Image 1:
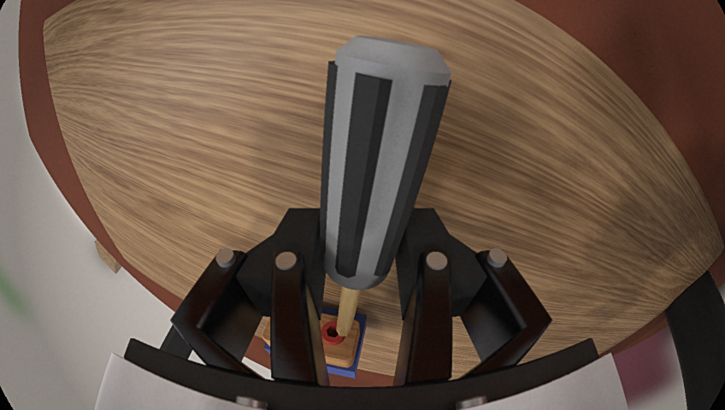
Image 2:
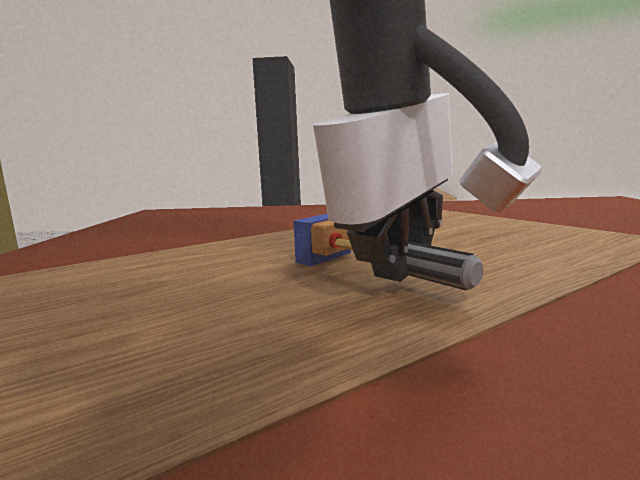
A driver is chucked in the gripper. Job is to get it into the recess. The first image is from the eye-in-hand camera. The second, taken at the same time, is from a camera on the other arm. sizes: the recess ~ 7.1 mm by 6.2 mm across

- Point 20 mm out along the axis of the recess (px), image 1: [328, 315]
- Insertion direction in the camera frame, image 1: [0.00, 0.79, 0.62]

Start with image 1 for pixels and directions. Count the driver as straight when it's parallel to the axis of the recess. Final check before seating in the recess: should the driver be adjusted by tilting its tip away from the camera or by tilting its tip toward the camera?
It should be adjusted by tilting its tip 3° toward the camera.

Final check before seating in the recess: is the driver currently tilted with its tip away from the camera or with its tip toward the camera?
It is tilted with its tip 3° away from the camera.
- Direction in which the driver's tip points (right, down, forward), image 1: [-0.13, 0.77, 0.63]

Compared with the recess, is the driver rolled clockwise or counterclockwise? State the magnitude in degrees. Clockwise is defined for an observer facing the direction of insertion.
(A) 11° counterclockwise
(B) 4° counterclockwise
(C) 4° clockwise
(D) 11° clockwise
A
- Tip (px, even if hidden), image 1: [343, 330]

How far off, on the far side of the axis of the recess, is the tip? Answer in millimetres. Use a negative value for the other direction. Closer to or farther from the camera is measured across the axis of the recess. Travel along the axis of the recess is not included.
-3
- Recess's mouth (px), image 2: [338, 240]

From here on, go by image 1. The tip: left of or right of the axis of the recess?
Right
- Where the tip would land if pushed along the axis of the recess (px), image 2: [333, 241]
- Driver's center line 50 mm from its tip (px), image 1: [353, 278]
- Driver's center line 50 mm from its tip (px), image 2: [386, 253]
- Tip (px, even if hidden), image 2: [337, 242]
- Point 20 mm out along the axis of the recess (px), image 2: [357, 243]

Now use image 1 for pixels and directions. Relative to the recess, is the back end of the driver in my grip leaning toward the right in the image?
Yes
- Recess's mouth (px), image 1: [332, 331]
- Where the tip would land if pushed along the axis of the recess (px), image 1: [343, 334]

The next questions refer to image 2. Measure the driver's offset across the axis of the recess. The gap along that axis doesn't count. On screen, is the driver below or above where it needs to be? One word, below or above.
below

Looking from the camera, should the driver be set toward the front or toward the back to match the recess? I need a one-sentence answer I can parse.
It should be set toward the back.
